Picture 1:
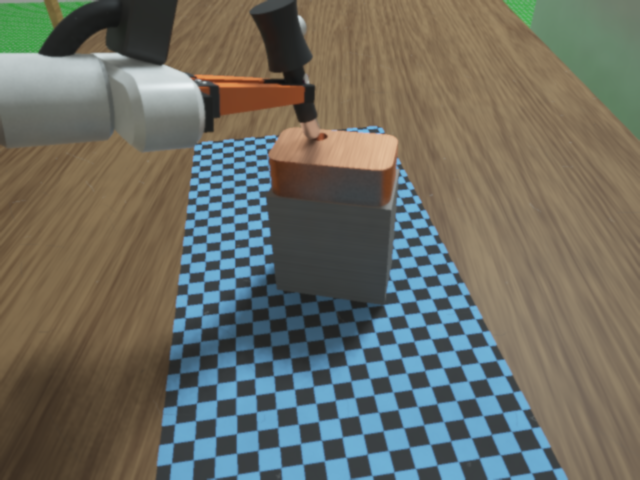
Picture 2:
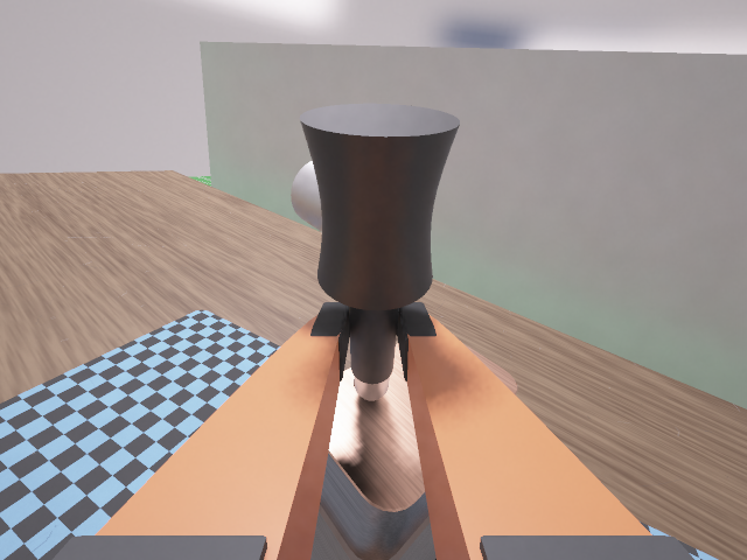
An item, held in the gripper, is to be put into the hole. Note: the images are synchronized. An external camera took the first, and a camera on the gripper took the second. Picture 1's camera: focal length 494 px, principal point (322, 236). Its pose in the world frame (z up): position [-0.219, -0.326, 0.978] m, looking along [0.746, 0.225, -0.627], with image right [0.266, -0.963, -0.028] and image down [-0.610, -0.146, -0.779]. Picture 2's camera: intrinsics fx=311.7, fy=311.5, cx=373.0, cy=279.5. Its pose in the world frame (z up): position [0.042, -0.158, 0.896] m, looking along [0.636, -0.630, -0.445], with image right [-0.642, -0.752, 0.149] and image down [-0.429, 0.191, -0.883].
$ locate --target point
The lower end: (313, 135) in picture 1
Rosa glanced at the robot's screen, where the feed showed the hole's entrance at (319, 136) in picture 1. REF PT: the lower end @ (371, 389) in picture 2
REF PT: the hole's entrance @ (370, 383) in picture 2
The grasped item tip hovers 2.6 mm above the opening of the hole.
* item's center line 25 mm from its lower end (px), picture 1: (303, 105)
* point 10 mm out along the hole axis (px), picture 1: (318, 124)
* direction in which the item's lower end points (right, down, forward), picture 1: [0.26, 0.75, 0.61]
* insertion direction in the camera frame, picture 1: [0.03, 0.78, 0.63]
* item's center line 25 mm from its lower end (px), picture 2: (372, 346)
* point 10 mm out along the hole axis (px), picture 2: (373, 365)
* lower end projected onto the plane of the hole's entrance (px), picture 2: (370, 394)
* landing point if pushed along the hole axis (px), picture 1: (313, 138)

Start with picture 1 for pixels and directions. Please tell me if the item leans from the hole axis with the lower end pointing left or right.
right

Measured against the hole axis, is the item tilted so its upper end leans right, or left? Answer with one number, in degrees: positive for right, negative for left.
-13

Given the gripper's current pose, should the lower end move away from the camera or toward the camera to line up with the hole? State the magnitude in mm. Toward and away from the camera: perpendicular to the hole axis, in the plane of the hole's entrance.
3.0 mm away

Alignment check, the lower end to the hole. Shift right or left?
right

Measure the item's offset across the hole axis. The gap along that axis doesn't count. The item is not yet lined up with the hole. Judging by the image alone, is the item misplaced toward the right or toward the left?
Toward the left

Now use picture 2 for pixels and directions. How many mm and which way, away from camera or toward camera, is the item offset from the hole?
5.2 mm toward the camera.

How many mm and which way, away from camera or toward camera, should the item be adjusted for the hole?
5.2 mm away from the camera.

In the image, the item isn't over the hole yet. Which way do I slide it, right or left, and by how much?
Left, 0.9 mm

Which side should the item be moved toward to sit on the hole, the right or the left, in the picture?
left
